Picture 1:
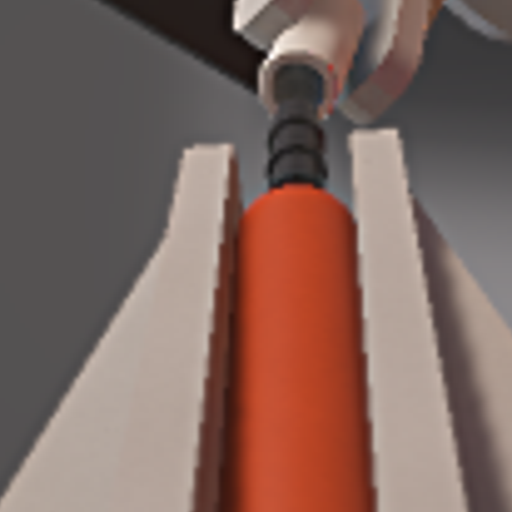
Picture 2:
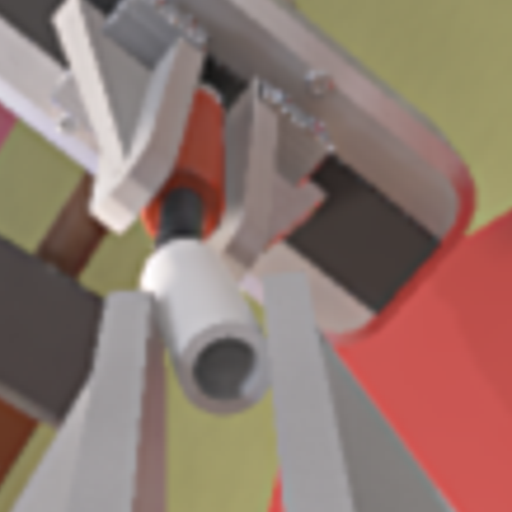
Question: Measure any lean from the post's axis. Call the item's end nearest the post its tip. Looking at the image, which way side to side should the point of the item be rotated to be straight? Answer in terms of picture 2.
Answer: Right
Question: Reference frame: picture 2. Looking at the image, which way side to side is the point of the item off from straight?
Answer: Left
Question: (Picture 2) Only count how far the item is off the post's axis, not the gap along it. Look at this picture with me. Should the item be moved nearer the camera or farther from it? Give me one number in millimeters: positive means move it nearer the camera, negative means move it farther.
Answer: -1.9 mm
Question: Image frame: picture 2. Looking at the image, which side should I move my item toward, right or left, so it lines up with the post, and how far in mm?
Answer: Left, 1.2 mm
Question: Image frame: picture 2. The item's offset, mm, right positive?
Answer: 1.2 mm
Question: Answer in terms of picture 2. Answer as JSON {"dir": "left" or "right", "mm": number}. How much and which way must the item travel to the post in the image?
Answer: {"dir": "left", "mm": 1.2}
